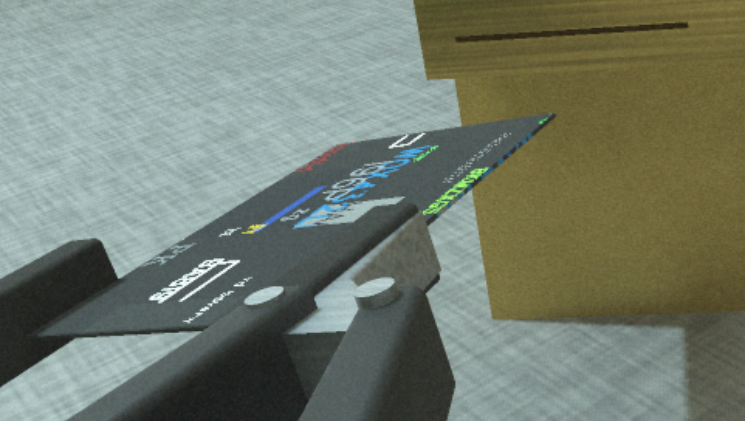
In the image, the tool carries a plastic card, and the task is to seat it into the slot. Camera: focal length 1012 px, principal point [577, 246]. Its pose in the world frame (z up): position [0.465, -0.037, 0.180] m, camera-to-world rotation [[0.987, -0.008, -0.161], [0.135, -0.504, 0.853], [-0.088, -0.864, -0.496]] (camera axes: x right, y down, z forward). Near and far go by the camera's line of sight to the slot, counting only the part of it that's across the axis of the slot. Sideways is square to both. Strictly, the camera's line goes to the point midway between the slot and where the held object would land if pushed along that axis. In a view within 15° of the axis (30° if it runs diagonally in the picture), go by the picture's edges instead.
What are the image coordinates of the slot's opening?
[570, 32]

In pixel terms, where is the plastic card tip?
[441, 131]

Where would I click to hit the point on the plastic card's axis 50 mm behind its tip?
[305, 227]

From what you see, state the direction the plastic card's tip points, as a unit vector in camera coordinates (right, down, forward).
[0.35, -0.42, 0.84]

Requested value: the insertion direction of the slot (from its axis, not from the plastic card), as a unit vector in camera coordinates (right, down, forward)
[0.07, -0.50, 0.86]

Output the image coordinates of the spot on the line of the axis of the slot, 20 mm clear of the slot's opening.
[563, 62]

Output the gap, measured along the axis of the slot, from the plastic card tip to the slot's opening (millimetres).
33.3 mm

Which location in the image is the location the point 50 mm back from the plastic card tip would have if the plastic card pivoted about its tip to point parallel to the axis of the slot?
[386, 250]

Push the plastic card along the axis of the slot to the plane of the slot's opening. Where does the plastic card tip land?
[467, 74]

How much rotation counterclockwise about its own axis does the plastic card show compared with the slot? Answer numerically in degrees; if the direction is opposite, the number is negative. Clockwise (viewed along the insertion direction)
+11

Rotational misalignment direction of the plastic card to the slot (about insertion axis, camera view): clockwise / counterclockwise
counterclockwise

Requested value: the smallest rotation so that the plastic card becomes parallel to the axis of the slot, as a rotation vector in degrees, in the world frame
[5, 0, 16]

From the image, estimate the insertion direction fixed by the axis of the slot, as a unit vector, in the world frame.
[-0.07, 1.00, 0.00]

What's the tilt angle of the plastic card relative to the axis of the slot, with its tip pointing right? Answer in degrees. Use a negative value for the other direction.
+17

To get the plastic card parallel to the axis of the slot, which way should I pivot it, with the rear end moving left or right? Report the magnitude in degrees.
Right, 17 degrees

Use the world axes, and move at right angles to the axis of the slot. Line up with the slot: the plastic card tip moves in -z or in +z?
+z

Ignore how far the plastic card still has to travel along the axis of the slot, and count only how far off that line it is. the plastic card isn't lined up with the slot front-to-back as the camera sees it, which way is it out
back, away from the camera

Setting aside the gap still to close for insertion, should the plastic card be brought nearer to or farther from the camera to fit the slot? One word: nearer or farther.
nearer
